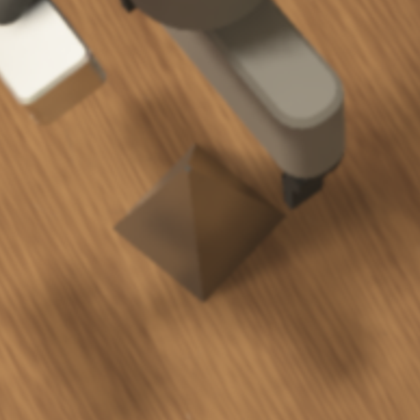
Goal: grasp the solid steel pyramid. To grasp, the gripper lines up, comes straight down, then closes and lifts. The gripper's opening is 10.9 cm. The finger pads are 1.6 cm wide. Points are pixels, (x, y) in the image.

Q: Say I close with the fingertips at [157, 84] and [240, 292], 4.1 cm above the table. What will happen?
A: It slips out of the fingers as they lift.
